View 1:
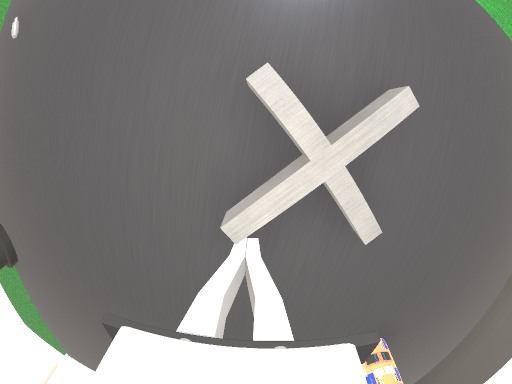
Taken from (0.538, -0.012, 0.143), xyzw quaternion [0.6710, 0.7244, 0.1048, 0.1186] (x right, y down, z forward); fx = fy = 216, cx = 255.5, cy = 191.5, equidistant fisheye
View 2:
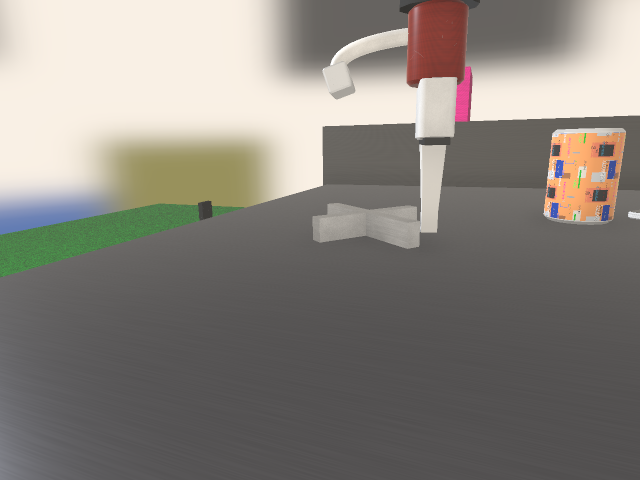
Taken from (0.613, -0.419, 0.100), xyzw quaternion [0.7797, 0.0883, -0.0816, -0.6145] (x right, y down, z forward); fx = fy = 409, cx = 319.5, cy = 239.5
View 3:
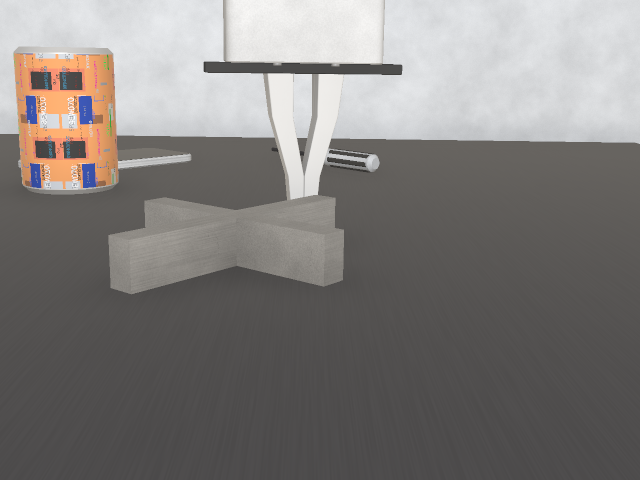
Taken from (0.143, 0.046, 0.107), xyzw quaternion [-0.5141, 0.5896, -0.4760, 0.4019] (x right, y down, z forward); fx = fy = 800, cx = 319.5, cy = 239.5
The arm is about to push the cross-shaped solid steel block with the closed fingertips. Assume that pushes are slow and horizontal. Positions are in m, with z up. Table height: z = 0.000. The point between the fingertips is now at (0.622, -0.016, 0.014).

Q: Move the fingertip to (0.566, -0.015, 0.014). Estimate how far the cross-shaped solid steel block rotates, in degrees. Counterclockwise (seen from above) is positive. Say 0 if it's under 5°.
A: -30

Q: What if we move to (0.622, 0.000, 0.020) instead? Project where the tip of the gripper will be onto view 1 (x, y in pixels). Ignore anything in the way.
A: (270, 252)

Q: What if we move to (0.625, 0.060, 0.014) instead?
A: (348, 255)
